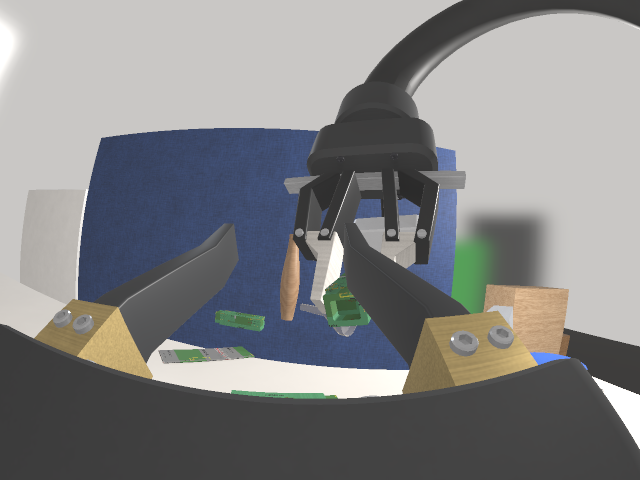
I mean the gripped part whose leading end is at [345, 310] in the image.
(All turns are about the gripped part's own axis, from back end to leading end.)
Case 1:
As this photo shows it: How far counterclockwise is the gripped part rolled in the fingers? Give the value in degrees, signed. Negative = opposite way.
10

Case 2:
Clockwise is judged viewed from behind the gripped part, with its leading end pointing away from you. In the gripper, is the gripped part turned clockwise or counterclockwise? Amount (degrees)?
clockwise, 10°
